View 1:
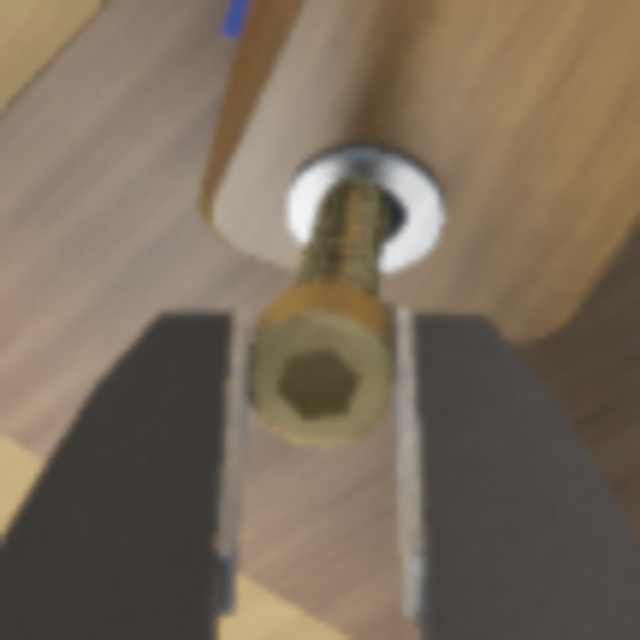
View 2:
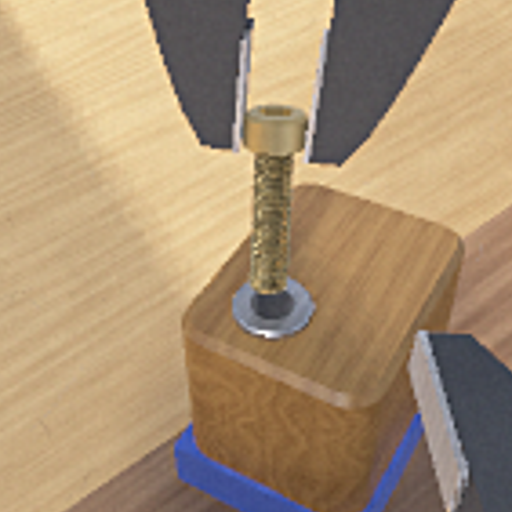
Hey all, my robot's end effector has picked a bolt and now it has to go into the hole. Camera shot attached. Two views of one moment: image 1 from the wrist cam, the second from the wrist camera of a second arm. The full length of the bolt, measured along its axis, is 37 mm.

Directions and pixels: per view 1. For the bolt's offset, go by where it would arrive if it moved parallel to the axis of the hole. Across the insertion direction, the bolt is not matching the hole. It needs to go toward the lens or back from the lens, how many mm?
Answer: Back from the lens, 3 mm.
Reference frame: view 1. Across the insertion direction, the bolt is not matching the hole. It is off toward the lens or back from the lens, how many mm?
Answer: Toward the lens, 3 mm.
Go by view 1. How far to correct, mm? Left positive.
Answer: -1 mm
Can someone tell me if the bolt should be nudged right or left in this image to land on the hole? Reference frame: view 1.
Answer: It should be nudged right.
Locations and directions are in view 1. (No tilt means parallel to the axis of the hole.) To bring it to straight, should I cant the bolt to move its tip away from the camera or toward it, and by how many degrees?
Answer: Tip toward the camera, 18°
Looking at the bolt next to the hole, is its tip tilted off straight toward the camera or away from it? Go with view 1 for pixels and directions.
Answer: Its tip is tilted off away from the camera.
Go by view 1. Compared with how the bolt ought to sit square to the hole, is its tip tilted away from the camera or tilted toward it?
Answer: Away from the camera
